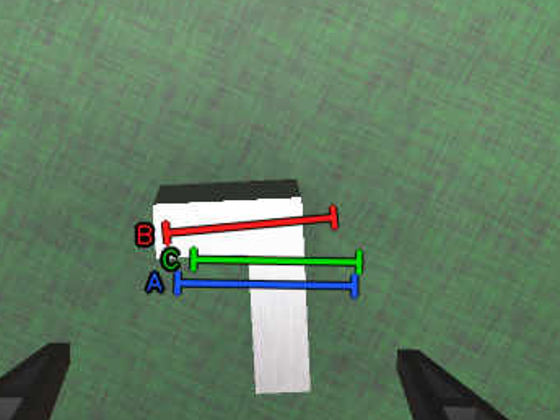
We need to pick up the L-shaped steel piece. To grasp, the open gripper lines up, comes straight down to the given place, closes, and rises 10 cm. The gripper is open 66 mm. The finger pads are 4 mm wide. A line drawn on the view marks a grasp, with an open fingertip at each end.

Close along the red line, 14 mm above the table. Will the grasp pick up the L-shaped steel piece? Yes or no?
No
